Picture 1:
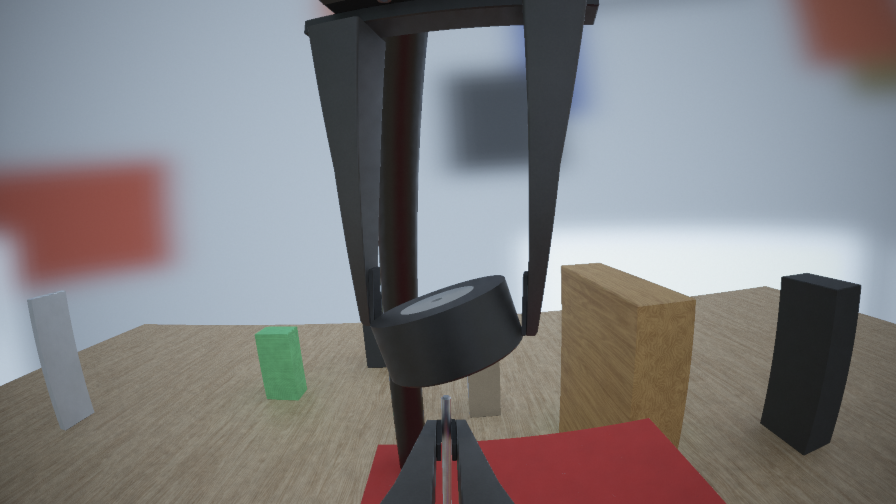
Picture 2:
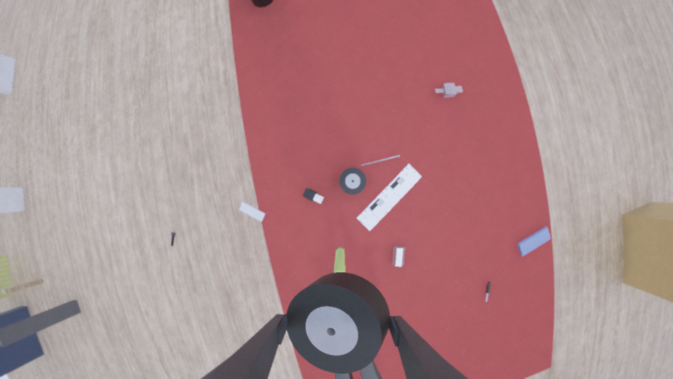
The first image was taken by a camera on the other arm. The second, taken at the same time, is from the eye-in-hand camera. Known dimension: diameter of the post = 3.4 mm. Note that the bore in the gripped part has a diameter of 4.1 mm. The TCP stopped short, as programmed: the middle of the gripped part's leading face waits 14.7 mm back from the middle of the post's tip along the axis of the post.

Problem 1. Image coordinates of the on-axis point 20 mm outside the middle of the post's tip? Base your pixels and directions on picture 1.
(445, 341)
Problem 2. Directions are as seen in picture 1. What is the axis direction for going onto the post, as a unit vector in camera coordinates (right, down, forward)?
[0.01, 0.99, 0.10]
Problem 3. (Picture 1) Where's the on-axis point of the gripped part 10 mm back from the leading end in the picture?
(447, 328)
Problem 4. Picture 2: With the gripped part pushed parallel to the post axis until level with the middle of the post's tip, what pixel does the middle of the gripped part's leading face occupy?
(345, 304)
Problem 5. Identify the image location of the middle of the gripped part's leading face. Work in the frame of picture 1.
(457, 355)
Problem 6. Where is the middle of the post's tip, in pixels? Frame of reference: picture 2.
(338, 306)
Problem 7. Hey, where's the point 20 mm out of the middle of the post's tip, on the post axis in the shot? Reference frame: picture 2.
(337, 320)
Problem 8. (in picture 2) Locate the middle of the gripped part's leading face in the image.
(345, 314)
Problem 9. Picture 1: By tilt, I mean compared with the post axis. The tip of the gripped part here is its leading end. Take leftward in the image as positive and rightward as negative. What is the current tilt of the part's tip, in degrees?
-19°
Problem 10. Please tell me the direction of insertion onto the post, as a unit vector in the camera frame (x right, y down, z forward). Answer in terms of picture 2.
[0.02, 0.00, 1.00]
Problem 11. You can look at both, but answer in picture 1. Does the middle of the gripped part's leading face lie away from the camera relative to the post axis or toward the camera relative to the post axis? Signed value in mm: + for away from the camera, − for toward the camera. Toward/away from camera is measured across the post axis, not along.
0.3
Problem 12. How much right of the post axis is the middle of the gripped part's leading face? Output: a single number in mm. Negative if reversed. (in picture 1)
3.9
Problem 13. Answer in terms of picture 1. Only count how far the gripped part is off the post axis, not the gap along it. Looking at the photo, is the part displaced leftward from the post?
No
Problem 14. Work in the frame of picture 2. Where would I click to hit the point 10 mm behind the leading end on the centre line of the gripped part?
(338, 322)
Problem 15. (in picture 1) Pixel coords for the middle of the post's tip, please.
(446, 396)
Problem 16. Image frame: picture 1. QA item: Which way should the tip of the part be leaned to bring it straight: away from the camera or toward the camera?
The tip should be leaned 3° away from the camera.
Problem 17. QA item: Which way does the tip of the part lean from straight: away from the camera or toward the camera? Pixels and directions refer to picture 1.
The tip leans 3° toward the camera.
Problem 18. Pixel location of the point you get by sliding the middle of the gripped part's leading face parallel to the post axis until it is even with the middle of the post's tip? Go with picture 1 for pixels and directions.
(457, 395)
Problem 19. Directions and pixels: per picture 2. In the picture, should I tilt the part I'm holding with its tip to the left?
Yes
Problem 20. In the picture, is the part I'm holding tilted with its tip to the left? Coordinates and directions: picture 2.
No
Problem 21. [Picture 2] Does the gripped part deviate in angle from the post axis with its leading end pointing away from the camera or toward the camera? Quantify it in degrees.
toward, 1°
